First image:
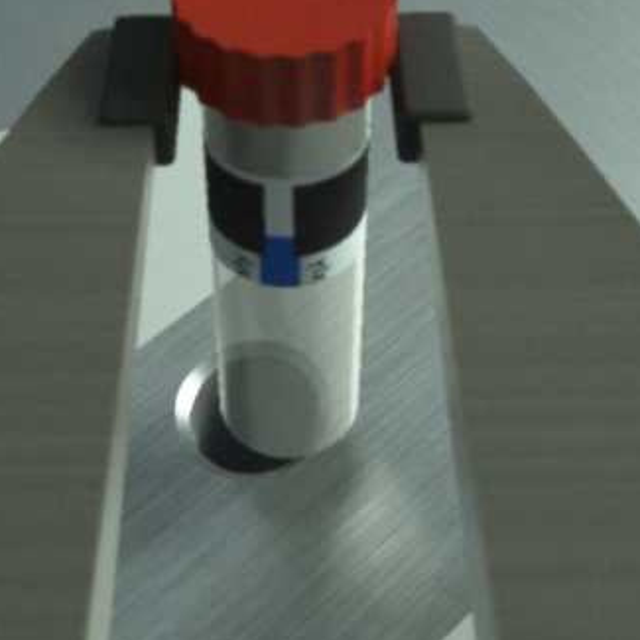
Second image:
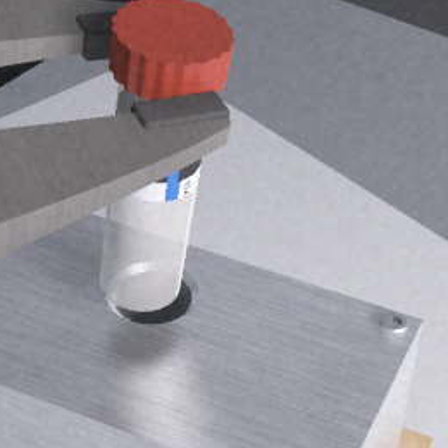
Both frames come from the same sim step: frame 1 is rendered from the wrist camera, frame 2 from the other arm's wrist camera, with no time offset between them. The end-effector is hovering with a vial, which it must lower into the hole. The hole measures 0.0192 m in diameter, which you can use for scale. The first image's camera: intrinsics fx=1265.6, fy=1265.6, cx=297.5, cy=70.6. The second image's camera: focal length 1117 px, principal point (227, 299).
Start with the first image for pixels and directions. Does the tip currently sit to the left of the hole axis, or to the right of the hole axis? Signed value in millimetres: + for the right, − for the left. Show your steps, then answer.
Tip at (289, 403), hole at (253, 406)
Gap along the axis ≈ 9.2 mm
Pushed straight in, it lands at (295, 438)
Its miss has a component of 35.2 px to the right
Scale that way ≈ 7.08 px/mm
Offset = 35.2 / 7.08 = 5.0 mm
=> 5.0

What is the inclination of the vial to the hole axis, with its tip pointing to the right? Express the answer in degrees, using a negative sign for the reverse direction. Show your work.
Tip at (289, 403)
50 mm back along its center line: (285, 124)
If it were straight, that would be at (241, 156)
The difference has a component of 51.5 px to the right
At about 9.19 px/mm, that's 51.5 / 9.19 = 5.6 mm
Its back end leans asin(5.6 / 50) = 6° that way, so its tip points to the left
=> -6

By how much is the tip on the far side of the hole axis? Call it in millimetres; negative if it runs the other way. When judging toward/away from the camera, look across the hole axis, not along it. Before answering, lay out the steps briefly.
The first image: tip at (289, 403), hole at (253, 406)
The second image: tip at (139, 285), hole at (152, 292)
Let g be the gap along the axis, d the offset away from the first image's camera, and s the offset to the right in the first image
s ≈ 5.0 mm
In the first image it looks -0.7 mm out along the axis: 0.53 g + 0.85 d - 0.02 s = -0.7
In the second image it looks -2.9 mm across the axis (right is positive): 0.85 d + 0.53 s = -2.9
Solving: g = 9.3 mm, d = -6.5 mm
=> -6.5

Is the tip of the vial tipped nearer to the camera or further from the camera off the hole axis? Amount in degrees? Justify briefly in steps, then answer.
Tip at (289, 403)
50 mm back along its center line: (285, 124)
If it were straight, that would be at (241, 156)
The difference has a component of 24.7 px further from the camera
At about 6.71 px/mm, that's 24.7 / 6.71 = 3.7 mm
Its back end leans asin(3.7 / 50) = 4° that way, so its tip points nearer to the camera
=> Nearer, 4°

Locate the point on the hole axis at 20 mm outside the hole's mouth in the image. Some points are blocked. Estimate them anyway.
(234, 326)

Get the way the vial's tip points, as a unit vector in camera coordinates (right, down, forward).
[0.00, 0.78, 0.63]

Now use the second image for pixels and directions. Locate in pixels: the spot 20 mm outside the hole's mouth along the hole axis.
(150, 227)

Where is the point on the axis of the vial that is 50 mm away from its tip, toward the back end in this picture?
(162, 109)

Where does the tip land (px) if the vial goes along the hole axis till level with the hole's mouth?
(140, 314)

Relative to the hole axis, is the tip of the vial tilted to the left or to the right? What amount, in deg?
Left, 7°

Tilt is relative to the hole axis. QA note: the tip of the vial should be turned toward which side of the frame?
Right
